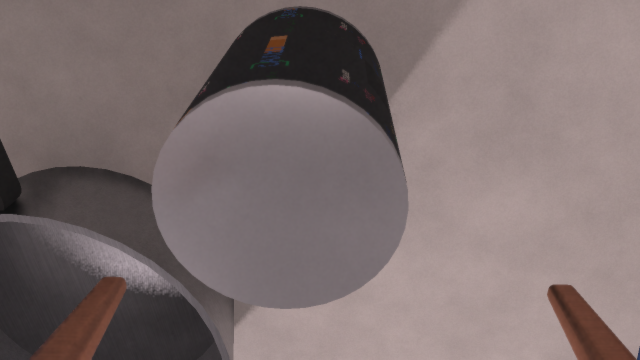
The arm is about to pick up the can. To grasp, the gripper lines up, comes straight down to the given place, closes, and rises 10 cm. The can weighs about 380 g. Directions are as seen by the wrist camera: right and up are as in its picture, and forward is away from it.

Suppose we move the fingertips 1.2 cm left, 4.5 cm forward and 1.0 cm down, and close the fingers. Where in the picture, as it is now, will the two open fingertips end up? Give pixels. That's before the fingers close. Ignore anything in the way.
(137, 289) and (456, 294)

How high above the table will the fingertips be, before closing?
10.1 cm

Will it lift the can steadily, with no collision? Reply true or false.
false

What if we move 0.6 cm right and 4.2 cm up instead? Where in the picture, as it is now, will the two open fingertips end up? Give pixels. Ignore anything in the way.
(151, 118) and (573, 122)

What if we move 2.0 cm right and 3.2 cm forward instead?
(226, 264) and (572, 269)
